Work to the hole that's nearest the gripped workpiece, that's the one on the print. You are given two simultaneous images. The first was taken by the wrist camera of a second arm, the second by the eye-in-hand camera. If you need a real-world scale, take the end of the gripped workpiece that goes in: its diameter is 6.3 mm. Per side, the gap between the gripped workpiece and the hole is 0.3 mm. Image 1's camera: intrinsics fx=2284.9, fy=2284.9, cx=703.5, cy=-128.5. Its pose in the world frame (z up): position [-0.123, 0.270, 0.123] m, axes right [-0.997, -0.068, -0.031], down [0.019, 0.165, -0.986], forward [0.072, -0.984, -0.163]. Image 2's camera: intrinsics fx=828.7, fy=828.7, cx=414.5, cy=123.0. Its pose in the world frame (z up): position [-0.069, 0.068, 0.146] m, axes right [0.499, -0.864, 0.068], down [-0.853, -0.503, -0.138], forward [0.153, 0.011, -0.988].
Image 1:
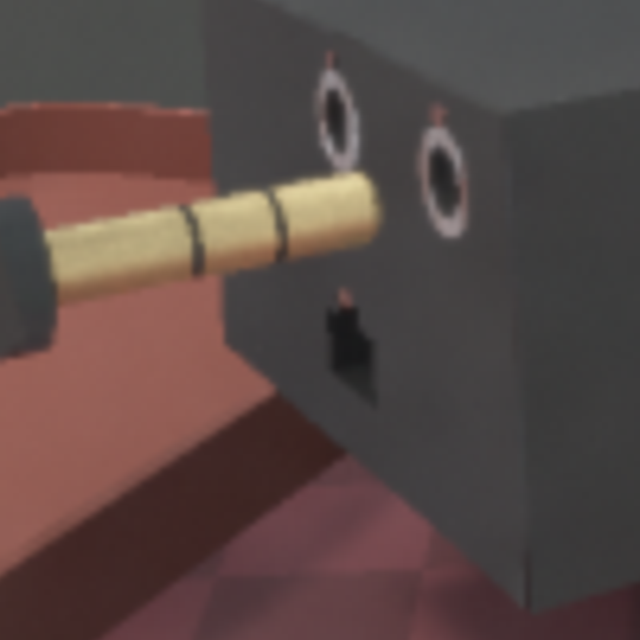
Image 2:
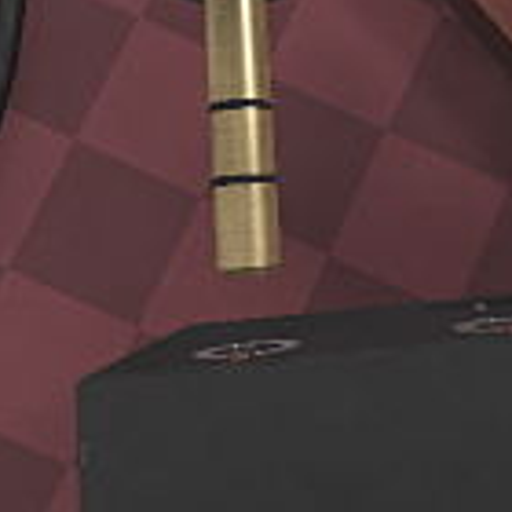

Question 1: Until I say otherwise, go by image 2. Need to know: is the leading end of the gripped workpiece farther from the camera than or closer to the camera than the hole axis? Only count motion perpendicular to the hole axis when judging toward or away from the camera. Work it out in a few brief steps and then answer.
Image 2: tip at (249, 275), hole at (247, 349)
Image 1: tip at (370, 206), hole at (443, 181)
Let g be the gap along the axis, d the offset away from image 2's camera, and s the offset to the right in image 2
s ≈ 0.7 mm
In image 2 it looks 7.1 mm out along the axis: 0.99 g + 0.11 d = 7.1
In image 1 it looks 0.9 mm across the axis (down is positive): 0.98 d - 0.18 s = 0.9
Solving: g = 7.1 mm, d = 1.0 mm
So: farther
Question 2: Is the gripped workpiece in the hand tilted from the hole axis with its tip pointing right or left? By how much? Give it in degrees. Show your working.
Tip at (249, 275)
20 mm back along its center line: (239, 80)
If it were straight, that would be at (237, 80)
The difference has a component of 1.6 px right
At about 9.87 px/mm, that's 1.6 / 9.87 = 0.2 mm
Its back end leans asin(0.2 / 20) = 1° that way, so its tip points left
So: 1° left
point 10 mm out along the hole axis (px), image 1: (341, 202)
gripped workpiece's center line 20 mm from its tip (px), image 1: (152, 249)
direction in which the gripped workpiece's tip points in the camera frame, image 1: [0.86, -0.11, 0.50]
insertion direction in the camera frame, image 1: [0.86, -0.11, 0.51]
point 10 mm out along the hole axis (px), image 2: (241, 246)
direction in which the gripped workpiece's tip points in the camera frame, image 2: [0.08, 0.99, -0.13]
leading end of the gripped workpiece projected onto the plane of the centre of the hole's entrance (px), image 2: (254, 347)
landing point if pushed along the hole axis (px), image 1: (442, 192)
